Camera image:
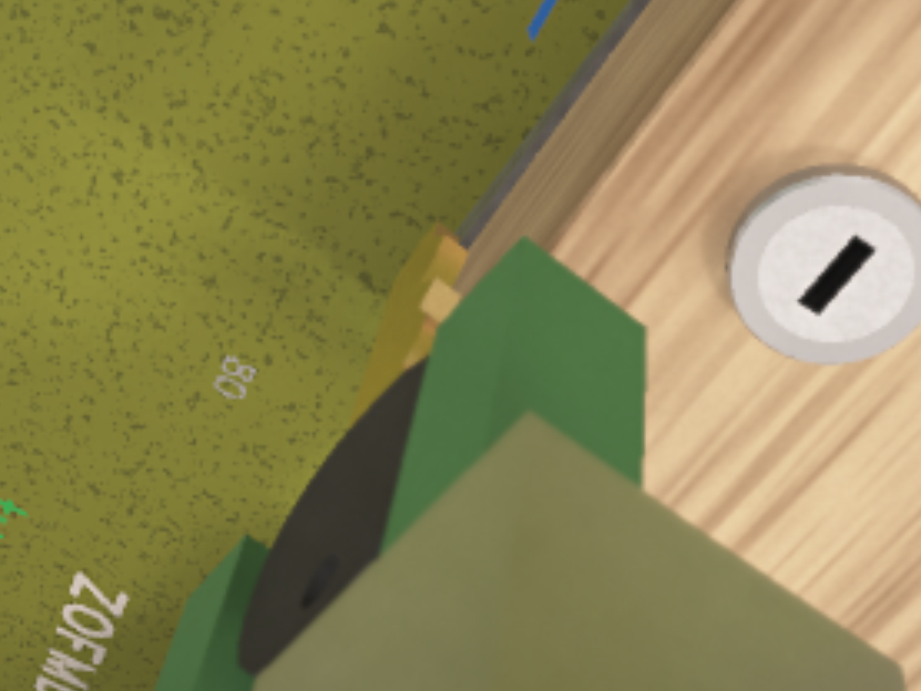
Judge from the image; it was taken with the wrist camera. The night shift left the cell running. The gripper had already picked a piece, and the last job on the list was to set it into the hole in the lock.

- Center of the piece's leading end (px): [440, 239]
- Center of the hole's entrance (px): [836, 275]
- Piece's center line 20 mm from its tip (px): [403, 370]
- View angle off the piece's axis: 30°
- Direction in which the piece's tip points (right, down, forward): [0.00, -0.51, 0.86]
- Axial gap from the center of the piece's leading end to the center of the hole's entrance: 8.6 mm
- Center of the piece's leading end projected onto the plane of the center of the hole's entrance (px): [453, 194]
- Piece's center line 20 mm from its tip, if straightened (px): [403, 370]
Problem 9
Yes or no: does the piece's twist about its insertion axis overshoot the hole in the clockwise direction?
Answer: Yes
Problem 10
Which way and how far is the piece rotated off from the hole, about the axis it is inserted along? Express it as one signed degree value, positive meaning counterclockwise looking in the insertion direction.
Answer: -6°
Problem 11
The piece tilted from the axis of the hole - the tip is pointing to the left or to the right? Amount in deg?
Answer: 0°
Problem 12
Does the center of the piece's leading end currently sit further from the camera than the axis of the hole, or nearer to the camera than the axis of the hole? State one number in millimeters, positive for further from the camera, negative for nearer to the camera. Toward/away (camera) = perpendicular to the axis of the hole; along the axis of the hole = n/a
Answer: -7.2
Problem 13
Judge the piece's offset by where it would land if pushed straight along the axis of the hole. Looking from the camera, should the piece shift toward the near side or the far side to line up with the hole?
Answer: Far side
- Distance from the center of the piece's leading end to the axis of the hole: 35.6 mm
